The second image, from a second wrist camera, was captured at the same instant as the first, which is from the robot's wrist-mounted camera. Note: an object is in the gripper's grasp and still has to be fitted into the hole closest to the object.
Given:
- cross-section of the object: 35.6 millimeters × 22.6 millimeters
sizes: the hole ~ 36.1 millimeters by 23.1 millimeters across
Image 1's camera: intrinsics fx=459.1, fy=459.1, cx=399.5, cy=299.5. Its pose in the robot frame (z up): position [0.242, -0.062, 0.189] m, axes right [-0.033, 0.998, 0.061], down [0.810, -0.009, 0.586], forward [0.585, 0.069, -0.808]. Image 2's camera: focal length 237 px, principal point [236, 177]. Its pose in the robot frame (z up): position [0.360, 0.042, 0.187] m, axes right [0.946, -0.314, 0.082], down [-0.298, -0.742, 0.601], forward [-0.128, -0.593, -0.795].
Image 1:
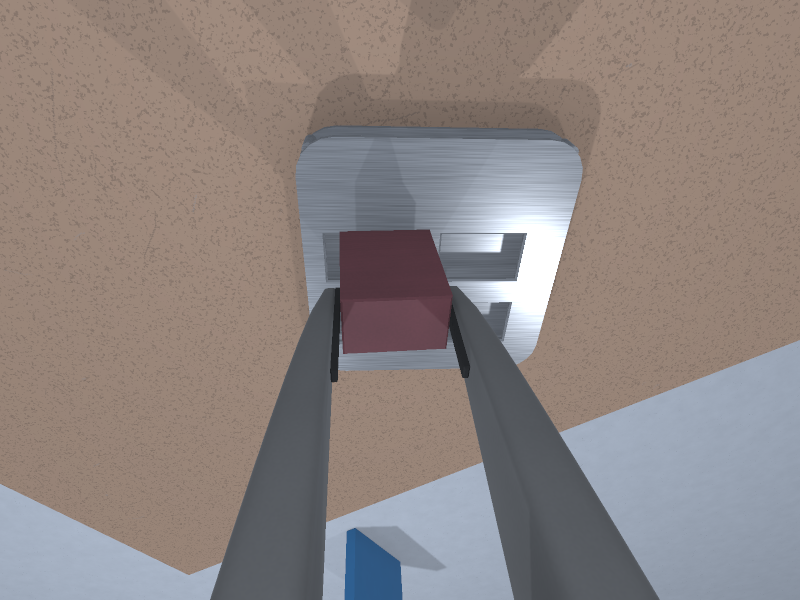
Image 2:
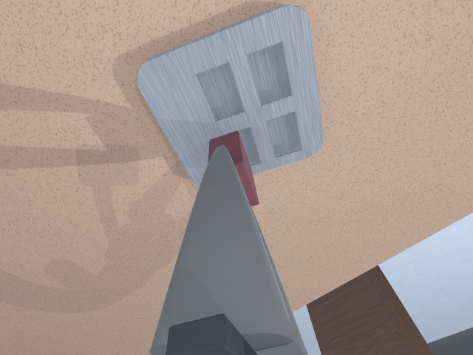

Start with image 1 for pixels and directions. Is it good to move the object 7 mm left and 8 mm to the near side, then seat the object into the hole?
No. That move goes the wrong way. Swing the object's rear end 3 degrees left, pivoting on its leading end. Shift the object 7 mm left and 8 mm to the far side. Then guide it straight in.

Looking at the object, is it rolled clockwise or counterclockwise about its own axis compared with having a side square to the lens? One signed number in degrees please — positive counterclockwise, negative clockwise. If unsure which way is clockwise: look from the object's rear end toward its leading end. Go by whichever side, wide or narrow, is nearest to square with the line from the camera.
-9
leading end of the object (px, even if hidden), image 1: [384, 254]
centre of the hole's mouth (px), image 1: [367, 258]
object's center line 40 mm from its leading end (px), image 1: [394, 314]
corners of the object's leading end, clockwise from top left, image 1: [341, 232], [427, 230], [424, 275], [343, 277]
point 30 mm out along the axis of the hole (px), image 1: [368, 298]
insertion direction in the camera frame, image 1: [-0.06, -0.59, 0.81]
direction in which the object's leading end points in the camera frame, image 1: [-0.11, -0.59, 0.80]
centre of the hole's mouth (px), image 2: [242, 150]
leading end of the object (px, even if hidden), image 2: [231, 154]
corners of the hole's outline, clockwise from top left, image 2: [221, 137], [249, 127], [260, 163], [236, 171]
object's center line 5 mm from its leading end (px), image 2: [231, 157]
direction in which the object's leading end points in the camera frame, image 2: [-0.07, -0.56, 0.82]
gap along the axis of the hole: 11 mm
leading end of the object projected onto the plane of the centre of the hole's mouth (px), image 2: [230, 147]
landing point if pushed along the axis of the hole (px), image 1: [383, 241]
